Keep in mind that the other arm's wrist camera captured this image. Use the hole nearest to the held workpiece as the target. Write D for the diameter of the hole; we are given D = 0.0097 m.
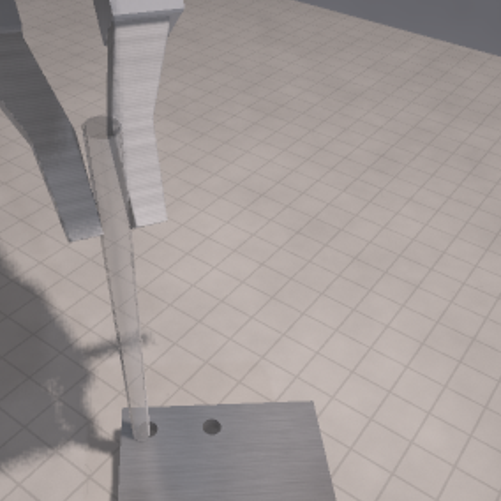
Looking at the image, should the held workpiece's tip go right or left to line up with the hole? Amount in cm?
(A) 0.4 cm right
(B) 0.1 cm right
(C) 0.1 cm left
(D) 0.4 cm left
A

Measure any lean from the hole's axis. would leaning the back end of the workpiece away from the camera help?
yes

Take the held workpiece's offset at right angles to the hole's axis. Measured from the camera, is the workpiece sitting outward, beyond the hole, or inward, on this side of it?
Inward

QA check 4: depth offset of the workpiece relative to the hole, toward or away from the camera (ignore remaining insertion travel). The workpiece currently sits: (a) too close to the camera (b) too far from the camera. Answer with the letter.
a

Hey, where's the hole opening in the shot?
[148, 429]

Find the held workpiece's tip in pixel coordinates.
[141, 433]

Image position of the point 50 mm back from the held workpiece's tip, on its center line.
[134, 379]

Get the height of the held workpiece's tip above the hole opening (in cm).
0.1 cm

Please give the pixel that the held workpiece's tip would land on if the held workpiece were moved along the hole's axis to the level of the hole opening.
[141, 434]
